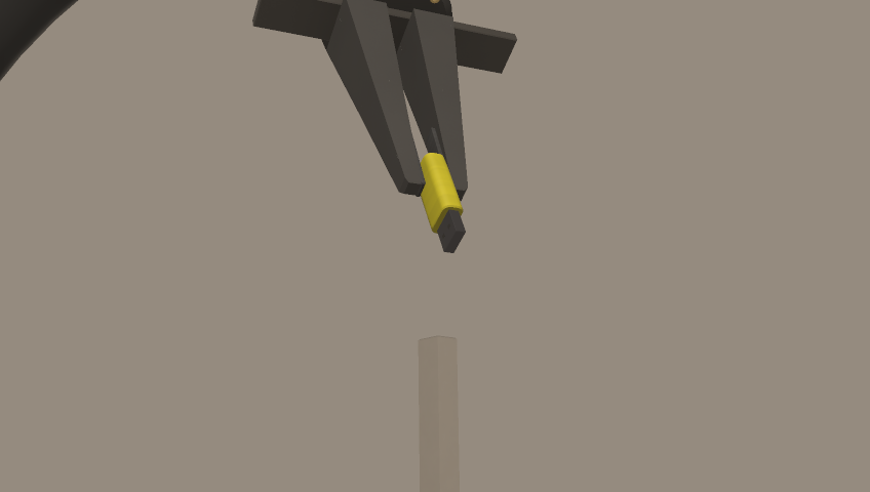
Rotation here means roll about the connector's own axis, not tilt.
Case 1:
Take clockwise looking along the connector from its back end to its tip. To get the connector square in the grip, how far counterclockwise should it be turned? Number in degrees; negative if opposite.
-3
